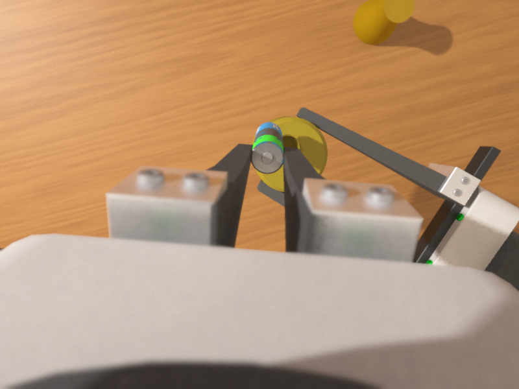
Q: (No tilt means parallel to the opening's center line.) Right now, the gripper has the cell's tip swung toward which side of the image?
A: Right

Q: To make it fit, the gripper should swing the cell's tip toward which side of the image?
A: Left

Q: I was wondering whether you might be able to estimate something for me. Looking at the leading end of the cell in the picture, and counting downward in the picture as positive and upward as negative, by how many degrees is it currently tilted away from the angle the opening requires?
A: -7°

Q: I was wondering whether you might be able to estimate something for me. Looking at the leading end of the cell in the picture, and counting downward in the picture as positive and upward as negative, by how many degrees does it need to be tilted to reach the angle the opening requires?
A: +7°

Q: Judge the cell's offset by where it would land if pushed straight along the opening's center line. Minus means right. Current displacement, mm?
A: 13.4 mm

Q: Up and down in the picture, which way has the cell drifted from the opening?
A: Up
